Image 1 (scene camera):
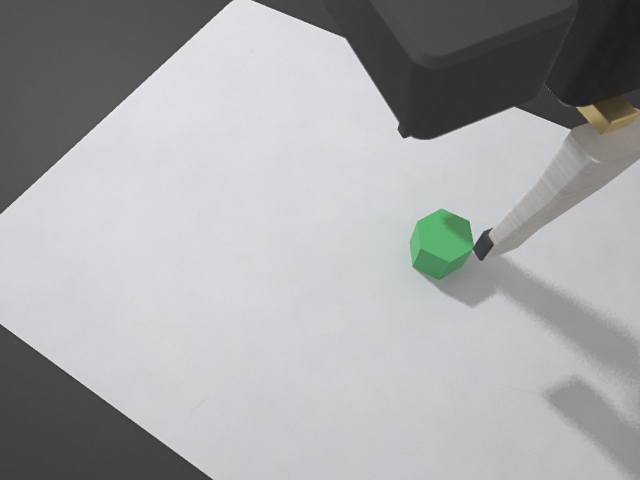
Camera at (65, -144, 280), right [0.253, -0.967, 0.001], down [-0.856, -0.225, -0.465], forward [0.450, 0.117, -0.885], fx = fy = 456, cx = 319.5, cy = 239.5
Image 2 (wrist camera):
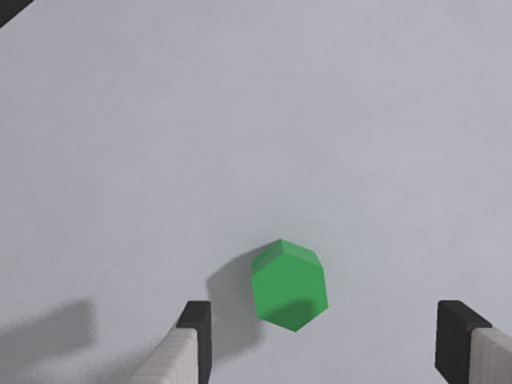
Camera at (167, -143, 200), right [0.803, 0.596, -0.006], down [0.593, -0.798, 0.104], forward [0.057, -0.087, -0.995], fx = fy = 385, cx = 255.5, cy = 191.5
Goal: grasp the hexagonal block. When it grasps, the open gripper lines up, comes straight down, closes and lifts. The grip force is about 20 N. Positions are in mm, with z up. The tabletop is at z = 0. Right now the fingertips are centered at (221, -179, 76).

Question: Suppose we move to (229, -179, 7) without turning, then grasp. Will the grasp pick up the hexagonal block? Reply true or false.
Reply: true
